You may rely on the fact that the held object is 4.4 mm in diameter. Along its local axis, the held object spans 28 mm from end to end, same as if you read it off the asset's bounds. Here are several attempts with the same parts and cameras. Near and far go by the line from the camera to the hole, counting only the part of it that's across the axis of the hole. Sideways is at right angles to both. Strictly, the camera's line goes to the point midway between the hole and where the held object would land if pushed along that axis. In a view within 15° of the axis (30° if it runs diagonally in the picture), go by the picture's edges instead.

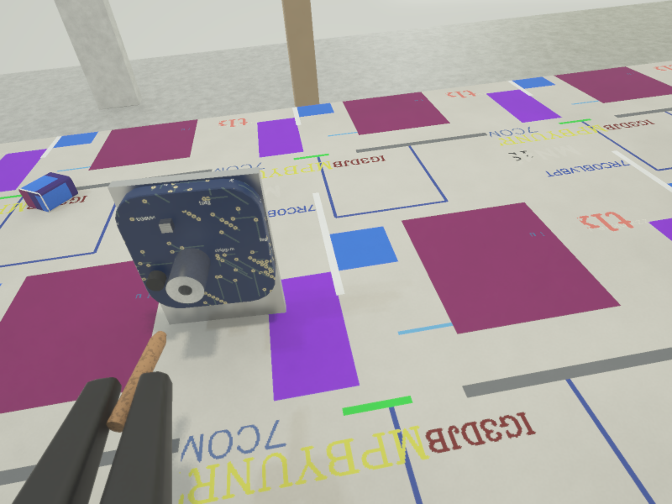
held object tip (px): (161, 334)

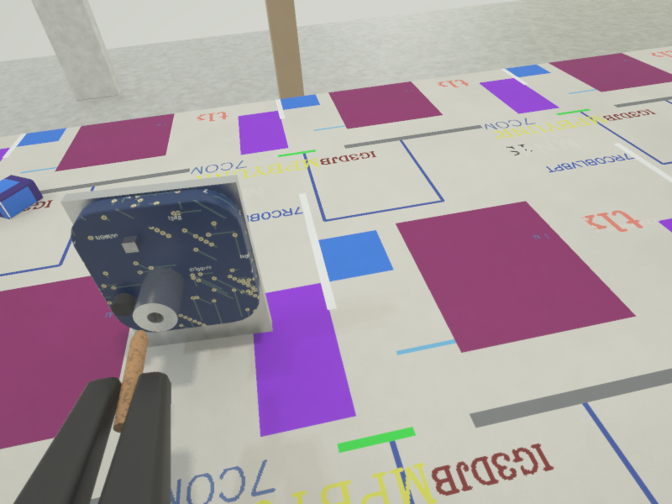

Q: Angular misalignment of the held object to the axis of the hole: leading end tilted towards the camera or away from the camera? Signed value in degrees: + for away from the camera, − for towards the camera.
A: +2
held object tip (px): (140, 333)
